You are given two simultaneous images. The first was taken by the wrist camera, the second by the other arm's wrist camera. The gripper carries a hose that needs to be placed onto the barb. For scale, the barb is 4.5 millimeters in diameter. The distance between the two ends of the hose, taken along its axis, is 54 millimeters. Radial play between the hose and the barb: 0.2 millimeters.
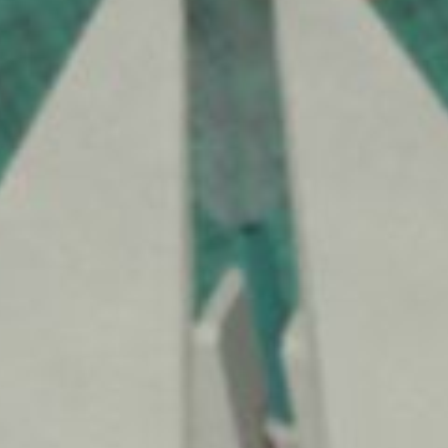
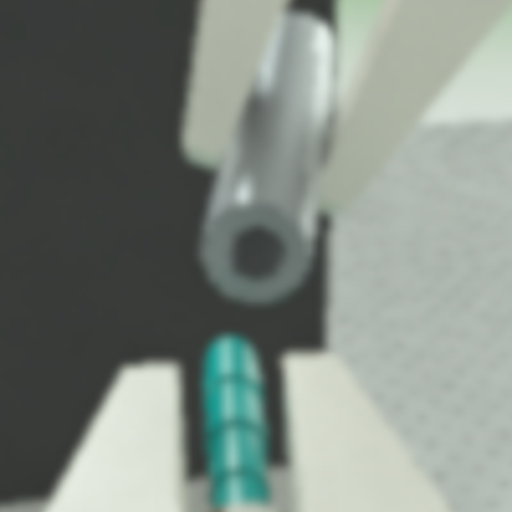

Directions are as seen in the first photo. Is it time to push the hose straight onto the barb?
Not yet. Tilt the hose's back end 7 degrees left, pivoting on its leading end. Shift the hose 5.7 mm to the far side. Then slide it straight on.

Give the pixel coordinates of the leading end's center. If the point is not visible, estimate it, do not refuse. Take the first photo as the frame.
(242, 199)

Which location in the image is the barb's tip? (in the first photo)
(251, 227)

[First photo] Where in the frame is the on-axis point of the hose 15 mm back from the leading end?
(234, 80)

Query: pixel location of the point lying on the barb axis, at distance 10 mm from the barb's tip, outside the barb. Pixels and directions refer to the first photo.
(234, 155)

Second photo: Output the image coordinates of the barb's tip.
(230, 358)

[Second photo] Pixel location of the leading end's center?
(256, 253)

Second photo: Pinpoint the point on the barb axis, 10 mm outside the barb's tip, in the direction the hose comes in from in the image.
(226, 300)

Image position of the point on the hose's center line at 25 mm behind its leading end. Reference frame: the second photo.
(275, 149)

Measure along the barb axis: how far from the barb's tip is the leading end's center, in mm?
8.2 mm

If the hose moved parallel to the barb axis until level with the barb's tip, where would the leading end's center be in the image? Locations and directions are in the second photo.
(260, 299)

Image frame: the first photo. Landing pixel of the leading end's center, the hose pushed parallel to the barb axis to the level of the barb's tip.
(256, 259)
